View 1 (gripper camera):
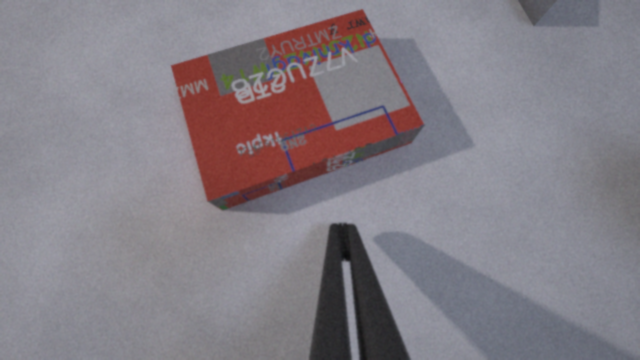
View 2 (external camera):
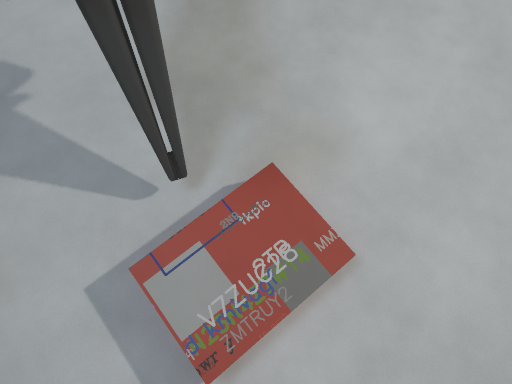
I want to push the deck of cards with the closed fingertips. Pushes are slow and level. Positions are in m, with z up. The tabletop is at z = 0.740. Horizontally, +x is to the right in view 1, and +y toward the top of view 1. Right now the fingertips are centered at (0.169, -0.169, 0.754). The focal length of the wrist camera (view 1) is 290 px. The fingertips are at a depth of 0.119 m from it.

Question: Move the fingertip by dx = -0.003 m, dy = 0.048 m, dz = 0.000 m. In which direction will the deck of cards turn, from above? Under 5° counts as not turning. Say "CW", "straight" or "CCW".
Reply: CCW

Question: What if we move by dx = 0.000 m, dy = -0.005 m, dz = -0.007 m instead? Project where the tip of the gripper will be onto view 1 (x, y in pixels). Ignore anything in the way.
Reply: (341, 241)

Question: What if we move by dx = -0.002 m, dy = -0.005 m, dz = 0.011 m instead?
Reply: (340, 238)

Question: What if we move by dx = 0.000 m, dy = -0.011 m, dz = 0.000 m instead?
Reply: (343, 255)

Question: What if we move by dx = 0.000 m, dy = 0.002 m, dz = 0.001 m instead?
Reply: (342, 223)

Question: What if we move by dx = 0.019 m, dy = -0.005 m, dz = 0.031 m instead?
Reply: (414, 230)
